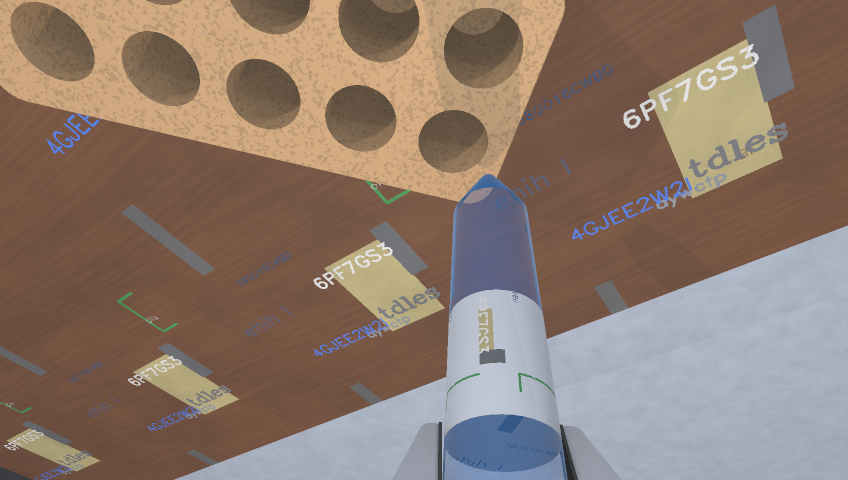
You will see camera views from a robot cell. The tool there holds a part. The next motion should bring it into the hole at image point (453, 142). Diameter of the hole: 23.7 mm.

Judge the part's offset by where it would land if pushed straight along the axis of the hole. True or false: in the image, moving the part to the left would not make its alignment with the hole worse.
True

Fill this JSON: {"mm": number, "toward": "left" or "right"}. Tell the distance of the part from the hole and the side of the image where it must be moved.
{"mm": 11, "toward": "left"}

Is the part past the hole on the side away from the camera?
Yes

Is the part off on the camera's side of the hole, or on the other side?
the other side

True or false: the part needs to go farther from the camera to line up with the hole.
False

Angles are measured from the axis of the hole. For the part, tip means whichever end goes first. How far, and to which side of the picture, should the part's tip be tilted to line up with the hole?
2° to the left
